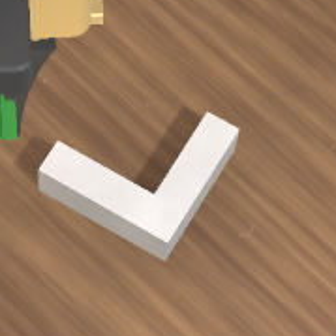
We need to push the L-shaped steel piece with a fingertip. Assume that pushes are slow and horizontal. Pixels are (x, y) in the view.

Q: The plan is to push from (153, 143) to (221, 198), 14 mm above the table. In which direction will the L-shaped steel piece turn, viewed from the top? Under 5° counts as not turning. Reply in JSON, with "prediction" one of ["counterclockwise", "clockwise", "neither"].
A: {"prediction": "clockwise"}
